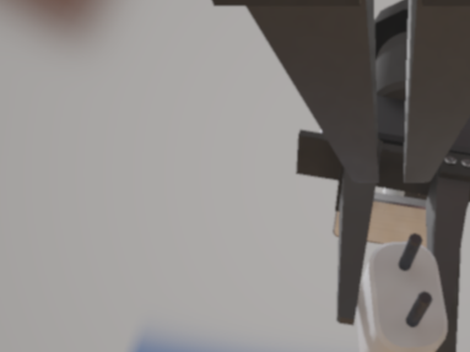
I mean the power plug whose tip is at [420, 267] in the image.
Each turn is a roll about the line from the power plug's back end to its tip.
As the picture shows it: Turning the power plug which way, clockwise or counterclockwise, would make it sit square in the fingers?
clockwise
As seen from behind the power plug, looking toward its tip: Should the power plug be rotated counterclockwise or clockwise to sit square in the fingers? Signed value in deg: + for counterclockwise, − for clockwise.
13
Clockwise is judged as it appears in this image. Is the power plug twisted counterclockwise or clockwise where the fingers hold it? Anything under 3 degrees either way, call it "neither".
counterclockwise
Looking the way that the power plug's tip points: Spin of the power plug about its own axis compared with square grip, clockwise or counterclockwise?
clockwise
